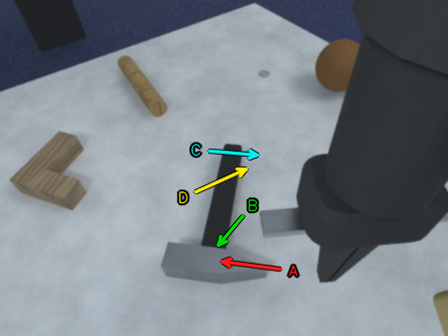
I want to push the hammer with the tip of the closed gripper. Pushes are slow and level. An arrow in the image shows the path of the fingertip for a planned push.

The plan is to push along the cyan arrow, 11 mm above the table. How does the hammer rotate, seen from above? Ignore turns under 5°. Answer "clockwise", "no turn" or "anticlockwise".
clockwise
